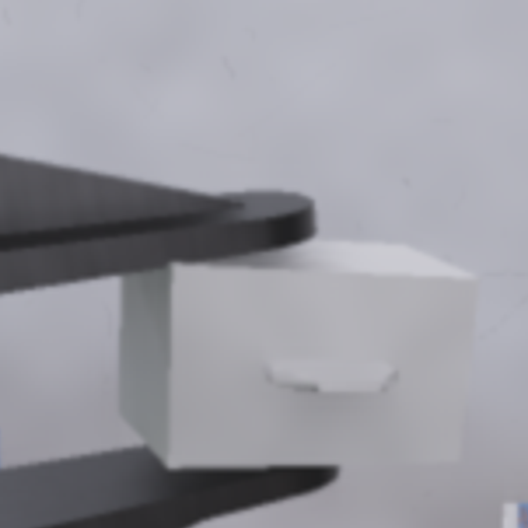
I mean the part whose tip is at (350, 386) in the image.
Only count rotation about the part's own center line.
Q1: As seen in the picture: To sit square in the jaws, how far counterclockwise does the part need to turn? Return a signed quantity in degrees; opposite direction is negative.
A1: 10.2
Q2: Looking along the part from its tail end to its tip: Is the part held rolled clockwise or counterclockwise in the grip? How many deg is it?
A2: 10.2° counterclockwise
